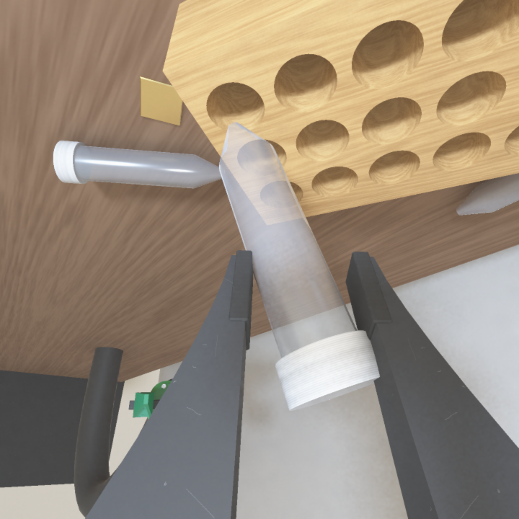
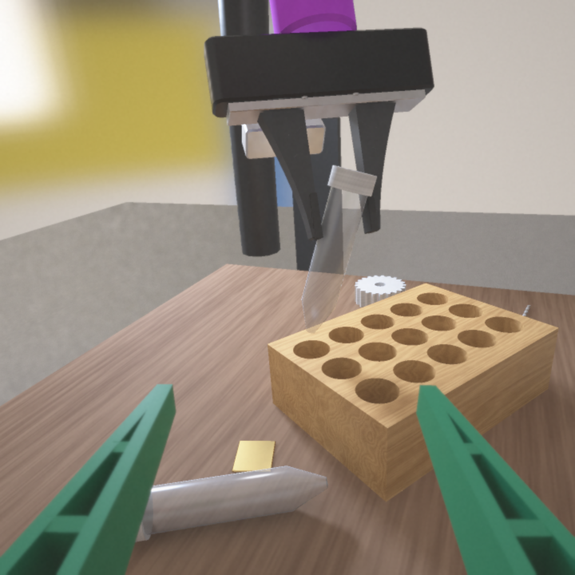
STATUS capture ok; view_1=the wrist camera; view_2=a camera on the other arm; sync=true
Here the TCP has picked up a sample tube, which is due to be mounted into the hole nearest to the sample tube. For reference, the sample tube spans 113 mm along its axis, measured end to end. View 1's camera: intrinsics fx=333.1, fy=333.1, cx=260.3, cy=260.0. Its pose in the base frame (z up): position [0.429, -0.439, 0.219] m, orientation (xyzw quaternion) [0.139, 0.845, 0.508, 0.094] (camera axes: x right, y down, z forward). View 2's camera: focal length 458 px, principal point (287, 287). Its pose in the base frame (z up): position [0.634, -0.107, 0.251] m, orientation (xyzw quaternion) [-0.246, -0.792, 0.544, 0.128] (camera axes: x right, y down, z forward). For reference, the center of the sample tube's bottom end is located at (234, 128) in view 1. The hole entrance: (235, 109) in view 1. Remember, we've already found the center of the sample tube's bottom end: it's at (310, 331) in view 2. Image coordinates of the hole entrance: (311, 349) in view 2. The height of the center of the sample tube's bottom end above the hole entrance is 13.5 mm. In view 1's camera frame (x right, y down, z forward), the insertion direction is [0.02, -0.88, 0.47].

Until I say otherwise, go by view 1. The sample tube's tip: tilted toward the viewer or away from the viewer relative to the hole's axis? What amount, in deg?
3° away
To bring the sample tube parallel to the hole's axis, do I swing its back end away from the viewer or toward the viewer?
Away
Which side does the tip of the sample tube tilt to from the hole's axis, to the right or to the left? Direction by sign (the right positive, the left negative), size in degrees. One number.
-18
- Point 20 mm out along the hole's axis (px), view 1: (233, 140)
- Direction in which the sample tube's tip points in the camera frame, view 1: [-0.29, -0.84, 0.46]
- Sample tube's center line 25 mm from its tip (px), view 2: (319, 299)
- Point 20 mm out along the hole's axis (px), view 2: (310, 324)
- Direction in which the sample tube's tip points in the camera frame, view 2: [-0.23, 0.93, 0.29]
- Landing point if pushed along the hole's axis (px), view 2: (311, 348)
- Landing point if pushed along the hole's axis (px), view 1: (236, 107)
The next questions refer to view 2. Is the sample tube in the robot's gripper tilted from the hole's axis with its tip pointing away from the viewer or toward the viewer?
Toward
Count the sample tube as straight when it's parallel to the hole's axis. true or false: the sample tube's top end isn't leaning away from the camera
false
